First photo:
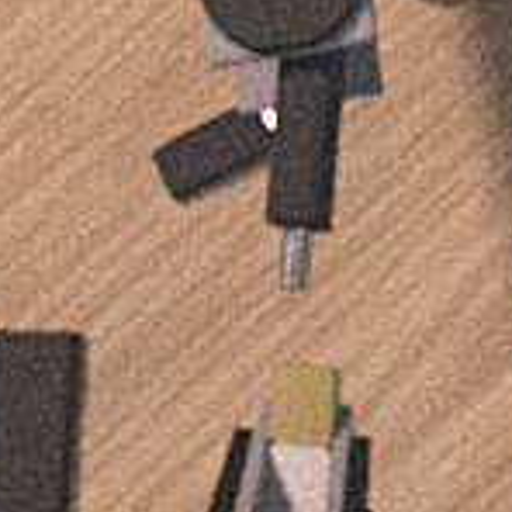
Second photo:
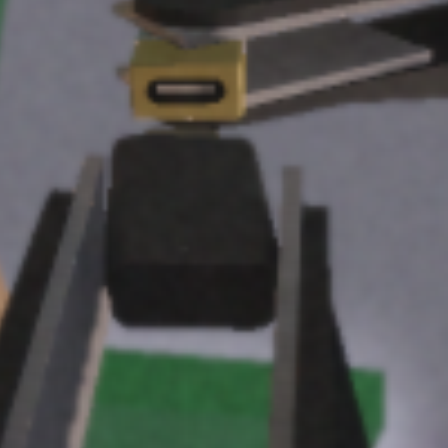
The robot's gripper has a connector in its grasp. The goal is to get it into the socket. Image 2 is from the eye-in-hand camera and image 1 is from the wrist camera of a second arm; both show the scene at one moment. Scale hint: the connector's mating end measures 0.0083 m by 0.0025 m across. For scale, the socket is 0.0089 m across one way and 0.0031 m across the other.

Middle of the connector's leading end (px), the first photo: (293, 290)
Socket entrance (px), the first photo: (309, 365)
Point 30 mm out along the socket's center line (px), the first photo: (326, 104)
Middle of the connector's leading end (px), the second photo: (181, 138)
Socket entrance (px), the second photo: (185, 91)
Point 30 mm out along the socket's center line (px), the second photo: (166, 205)
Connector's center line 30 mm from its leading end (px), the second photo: (191, 262)
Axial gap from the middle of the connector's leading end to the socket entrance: 8.3 mm
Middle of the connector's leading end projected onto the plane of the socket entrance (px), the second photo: (186, 111)
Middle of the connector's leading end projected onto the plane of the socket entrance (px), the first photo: (288, 364)
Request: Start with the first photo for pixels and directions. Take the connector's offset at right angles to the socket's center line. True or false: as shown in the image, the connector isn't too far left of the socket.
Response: False
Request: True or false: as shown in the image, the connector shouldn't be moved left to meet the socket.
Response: True
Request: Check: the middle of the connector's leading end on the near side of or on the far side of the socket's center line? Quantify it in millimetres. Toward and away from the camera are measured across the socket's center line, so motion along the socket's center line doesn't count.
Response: Far side, 0.3 mm
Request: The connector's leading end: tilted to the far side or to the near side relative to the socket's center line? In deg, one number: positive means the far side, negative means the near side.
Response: +5
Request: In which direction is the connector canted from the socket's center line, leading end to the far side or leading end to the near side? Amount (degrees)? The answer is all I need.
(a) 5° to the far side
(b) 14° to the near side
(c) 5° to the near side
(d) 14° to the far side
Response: a
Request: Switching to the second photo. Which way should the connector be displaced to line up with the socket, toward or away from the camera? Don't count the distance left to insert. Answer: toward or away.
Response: toward
